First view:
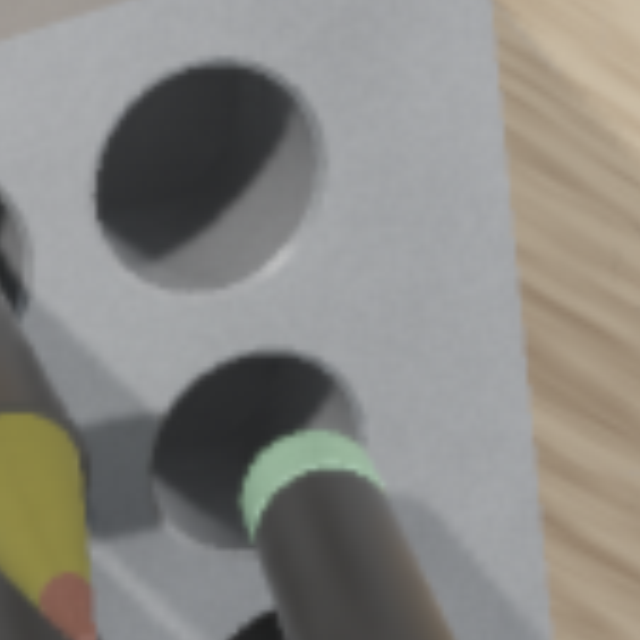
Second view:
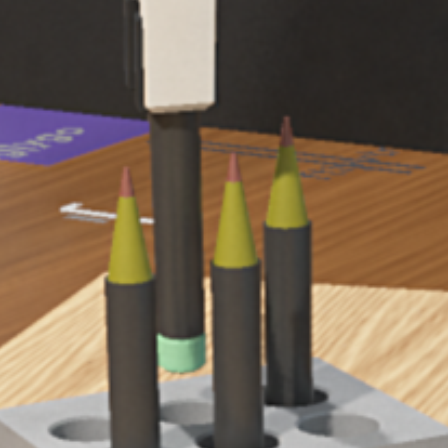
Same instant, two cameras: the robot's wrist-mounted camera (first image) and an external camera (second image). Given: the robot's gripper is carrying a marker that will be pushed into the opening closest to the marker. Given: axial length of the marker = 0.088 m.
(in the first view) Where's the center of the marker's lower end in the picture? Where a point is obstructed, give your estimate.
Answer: (307, 490)
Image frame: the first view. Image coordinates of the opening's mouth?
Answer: (256, 457)
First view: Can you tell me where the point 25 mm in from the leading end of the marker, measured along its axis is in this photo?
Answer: (360, 620)
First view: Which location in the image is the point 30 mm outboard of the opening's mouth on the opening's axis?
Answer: (364, 612)
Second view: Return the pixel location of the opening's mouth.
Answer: (191, 411)
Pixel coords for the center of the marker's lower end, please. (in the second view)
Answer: (182, 365)
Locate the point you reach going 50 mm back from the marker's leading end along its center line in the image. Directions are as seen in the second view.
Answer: (175, 157)
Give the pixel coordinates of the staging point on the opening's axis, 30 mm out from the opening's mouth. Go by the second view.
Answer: (188, 284)
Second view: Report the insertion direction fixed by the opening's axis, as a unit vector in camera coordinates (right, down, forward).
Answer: [0.05, 0.91, 0.41]
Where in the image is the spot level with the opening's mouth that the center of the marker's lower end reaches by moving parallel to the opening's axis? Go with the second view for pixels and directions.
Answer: (183, 410)
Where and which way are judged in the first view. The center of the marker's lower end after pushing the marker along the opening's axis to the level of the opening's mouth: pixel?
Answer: (270, 439)
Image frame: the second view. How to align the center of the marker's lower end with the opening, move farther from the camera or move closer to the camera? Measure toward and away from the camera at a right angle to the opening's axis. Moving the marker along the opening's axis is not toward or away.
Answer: closer
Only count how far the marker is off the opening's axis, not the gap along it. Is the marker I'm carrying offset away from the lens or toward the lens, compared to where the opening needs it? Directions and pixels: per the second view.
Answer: It's offset away from the lens.
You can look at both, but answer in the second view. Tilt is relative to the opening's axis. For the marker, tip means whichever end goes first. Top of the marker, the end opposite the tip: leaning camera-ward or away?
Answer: Camera-ward
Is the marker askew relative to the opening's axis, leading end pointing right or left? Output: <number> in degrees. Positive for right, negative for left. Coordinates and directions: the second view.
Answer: 0
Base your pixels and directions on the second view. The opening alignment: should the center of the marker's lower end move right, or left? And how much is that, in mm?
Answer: right, 2 mm
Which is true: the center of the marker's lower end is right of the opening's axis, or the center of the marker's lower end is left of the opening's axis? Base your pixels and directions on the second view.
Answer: left
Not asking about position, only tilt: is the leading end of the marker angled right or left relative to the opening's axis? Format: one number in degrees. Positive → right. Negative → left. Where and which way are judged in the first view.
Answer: 8
